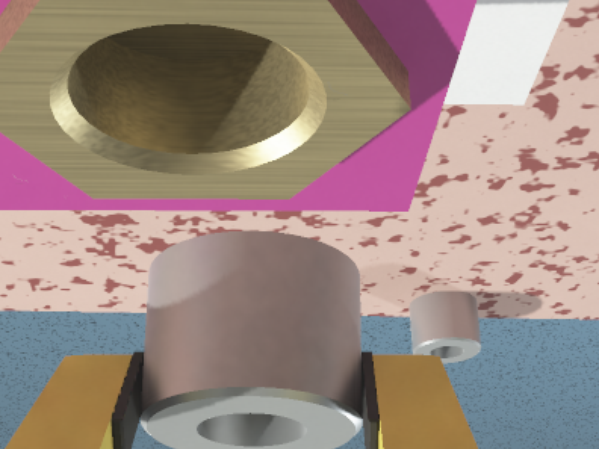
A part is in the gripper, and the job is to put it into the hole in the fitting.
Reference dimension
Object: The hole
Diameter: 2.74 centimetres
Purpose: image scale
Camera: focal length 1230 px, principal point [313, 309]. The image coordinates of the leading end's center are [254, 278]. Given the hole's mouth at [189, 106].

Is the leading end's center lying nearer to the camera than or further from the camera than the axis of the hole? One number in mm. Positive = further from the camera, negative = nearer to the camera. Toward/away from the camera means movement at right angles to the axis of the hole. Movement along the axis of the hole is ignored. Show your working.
Leading end at [254, 278], hole at [189, 106]
Gap along the axis ≈ 20.6 mm
Pushed straight in, it lands at [251, 115]
Its miss has a component of 8.5 px further from the camera
Scale that way ≈ 4.73 px/mm
Offset = 8.5 / 4.73 = 1.8 mm
=> 1.8
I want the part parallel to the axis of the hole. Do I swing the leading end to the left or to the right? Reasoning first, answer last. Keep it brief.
Leading end at [254, 278]
10 mm back along its center line: [252, 364]
If it were straight, that would be at [256, 364]
The difference has a component of 3.6 px to the left
At about 9.49 px/mm, that's 3.6 / 9.49 = 0.4 mm
Its back end leans asin(0.4 / 10) = 2° that way, so its leading end points to the right
=> Left
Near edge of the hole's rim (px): [185, 34]
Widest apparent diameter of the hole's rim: 243 px
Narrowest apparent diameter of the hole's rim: 131 px
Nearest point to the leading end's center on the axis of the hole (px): [189, 272]
